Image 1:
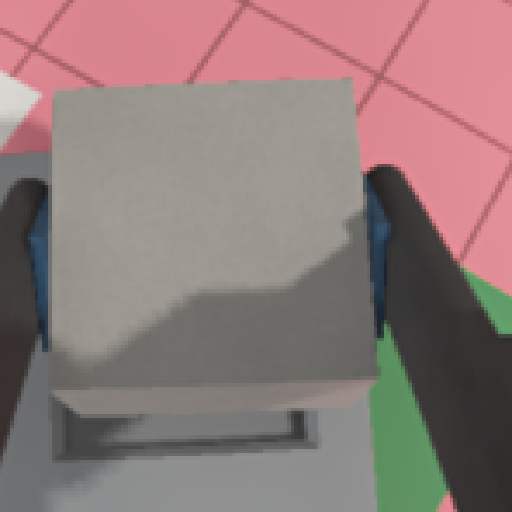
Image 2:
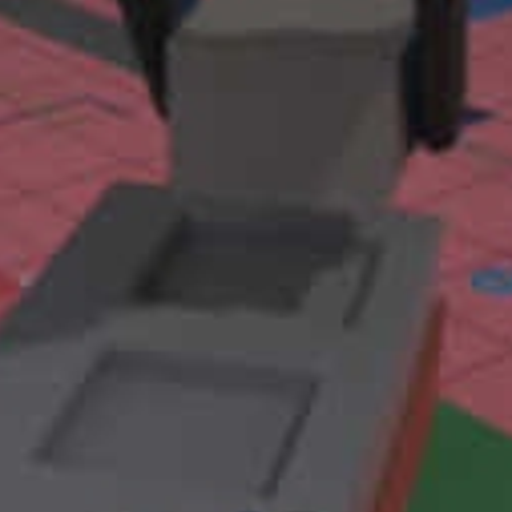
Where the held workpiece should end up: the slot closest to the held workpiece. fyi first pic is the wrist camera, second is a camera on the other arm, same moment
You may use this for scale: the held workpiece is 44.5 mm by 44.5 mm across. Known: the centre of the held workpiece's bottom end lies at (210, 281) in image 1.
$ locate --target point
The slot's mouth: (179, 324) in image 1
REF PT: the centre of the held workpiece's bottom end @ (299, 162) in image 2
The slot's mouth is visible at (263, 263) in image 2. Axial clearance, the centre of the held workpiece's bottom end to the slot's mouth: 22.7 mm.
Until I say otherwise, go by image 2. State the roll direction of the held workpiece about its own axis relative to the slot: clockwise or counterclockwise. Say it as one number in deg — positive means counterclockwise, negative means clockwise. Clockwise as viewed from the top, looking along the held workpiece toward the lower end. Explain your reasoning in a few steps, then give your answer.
Across its lower end, its midline runs from (197, 151) to (403, 173)
Matched to the slot, that would run from (197, 152) to (404, 173)
So it's rolled about 1° clockwise
So: -1
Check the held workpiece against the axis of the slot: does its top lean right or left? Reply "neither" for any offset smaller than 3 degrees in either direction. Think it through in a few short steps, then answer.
Lower end at (299, 162)
30 mm back along its center line: (306, 15)
If it were straight, that would be at (307, 14)
The difference has a component of 0.9 px left
At about 5.05 px/mm, that's 0.9 / 5.05 = 0.2 mm
Its top leans asin(0.2 / 30) = 0° that way
So: neither
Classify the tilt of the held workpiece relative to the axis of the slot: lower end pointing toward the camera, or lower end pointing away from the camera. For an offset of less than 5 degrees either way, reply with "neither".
neither
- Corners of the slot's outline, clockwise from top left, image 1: (58, 216), (290, 203), (308, 438), (62, 450)
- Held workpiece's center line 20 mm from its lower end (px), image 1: (209, 247)
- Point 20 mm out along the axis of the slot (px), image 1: (174, 298)
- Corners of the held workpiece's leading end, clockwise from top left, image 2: (224, 113), (421, 134), (384, 217), (167, 192)
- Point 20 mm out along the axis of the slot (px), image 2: (267, 175)
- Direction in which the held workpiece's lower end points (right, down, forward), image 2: [0.01, 0.76, 0.64]
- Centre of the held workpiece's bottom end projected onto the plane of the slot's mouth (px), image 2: (293, 263)
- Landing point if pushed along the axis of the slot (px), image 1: (212, 312)
